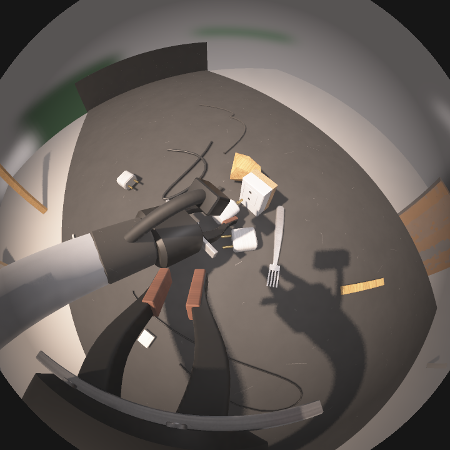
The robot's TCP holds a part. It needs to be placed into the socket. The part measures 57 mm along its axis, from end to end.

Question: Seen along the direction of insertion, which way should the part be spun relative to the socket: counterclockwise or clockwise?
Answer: It should be spun counterclockwise.

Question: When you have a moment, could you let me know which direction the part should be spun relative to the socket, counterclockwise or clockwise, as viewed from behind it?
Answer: Counterclockwise

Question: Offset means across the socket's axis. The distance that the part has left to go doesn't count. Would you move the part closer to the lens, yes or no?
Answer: Yes

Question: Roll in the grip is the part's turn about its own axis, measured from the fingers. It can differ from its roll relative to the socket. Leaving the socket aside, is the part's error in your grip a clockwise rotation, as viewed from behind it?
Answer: Yes

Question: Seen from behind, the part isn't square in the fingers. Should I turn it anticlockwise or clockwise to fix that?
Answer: anticlockwise

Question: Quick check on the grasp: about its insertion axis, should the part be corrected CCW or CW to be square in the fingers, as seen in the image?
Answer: CCW
